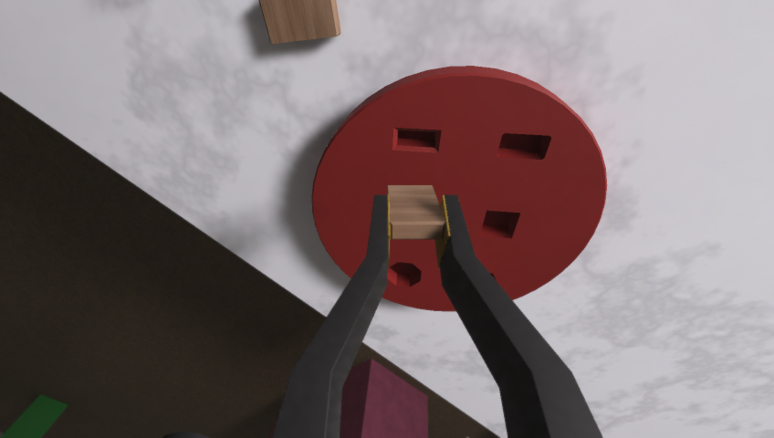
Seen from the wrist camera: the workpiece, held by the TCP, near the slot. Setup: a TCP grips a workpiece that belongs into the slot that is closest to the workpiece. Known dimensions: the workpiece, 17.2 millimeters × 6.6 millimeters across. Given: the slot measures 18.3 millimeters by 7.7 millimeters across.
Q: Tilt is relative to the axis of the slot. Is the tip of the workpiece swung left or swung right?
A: It's swung left.
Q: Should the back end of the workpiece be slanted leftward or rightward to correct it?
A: It should be slanted leftward.
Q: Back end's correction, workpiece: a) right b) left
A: b
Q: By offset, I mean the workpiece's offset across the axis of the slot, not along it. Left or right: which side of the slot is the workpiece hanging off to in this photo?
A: left
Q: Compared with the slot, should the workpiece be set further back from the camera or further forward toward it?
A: Further forward
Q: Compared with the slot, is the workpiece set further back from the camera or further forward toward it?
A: Further back
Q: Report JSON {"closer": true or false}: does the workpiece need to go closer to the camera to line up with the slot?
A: {"closer": true}
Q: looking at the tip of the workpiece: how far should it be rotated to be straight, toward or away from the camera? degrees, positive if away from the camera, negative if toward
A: -8°
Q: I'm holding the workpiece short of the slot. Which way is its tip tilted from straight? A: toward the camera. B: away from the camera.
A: B
